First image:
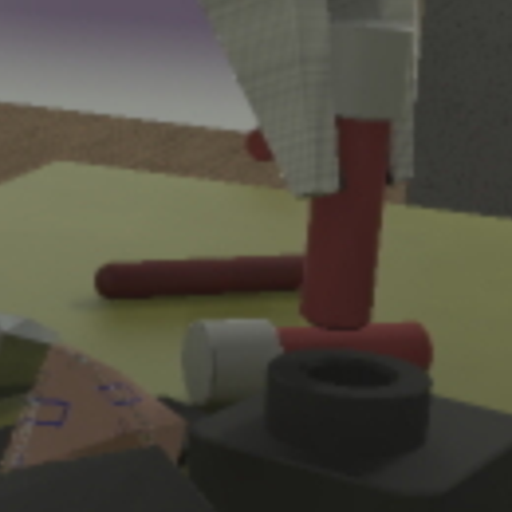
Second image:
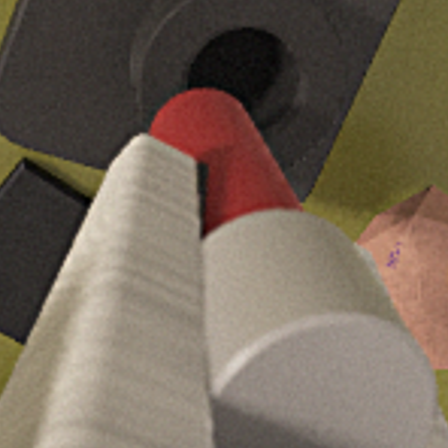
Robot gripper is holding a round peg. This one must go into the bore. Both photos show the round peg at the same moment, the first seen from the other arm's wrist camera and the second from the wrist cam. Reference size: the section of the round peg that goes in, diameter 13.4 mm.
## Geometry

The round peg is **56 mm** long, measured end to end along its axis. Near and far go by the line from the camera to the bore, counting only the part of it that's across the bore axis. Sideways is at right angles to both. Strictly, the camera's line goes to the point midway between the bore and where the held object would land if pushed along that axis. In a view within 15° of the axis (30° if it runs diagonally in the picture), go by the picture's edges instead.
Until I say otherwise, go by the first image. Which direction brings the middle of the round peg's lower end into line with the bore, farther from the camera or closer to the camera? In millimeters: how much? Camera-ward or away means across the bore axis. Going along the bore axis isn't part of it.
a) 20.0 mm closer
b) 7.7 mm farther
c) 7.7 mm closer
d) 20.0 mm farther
c
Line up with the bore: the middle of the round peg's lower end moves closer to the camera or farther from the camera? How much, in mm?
closer, 7.7 mm
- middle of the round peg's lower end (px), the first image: x=335, y=323
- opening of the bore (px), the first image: x=349, y=371
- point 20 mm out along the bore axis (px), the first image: x=359, y=263
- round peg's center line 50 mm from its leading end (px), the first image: x=361, y=53
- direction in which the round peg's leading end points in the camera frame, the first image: [-0.09, 0.99, 0.12]
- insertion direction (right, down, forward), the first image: [-0.08, 0.99, 0.13]
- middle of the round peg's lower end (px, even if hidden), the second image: x=199, y=133
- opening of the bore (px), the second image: x=245, y=85
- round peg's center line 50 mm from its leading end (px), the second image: x=301, y=377
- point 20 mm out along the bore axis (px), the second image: x=281, y=141
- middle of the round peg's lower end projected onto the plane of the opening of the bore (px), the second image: x=191, y=115
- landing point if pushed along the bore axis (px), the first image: x=331, y=357
